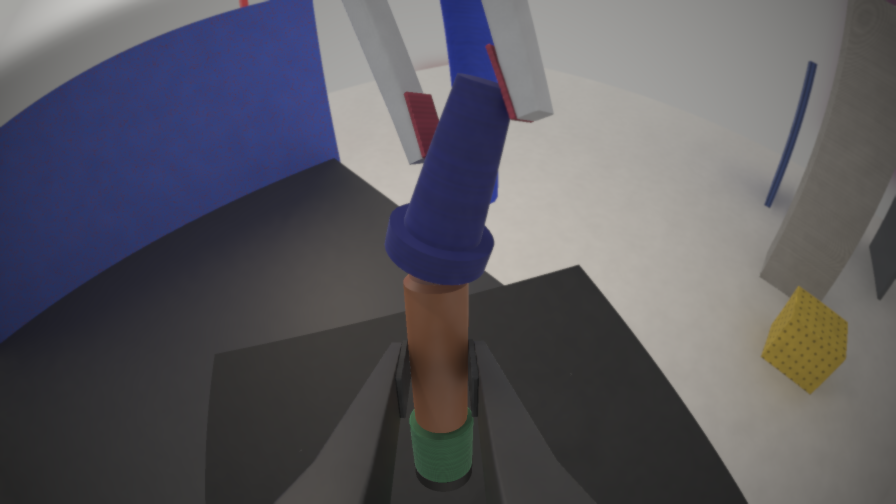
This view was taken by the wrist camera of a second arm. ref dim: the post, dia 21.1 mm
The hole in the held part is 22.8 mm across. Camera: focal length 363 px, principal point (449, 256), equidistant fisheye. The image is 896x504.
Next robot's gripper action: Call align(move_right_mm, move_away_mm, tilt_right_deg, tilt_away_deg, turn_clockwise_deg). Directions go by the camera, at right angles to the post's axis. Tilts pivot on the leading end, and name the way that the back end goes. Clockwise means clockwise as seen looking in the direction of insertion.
align(-0.3, -0.4, -15, 15, 0)
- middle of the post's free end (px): (435, 274)
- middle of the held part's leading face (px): (435, 251)
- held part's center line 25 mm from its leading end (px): (457, 180)
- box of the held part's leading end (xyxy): [384, 224, 485, 285]
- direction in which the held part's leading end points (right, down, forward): [-0.26, 0.80, 0.54]
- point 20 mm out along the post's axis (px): (433, 213)
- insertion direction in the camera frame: [0.02, 0.94, 0.34]
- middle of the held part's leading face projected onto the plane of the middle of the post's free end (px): (436, 273)
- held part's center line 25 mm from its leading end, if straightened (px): (433, 172)
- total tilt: 21°
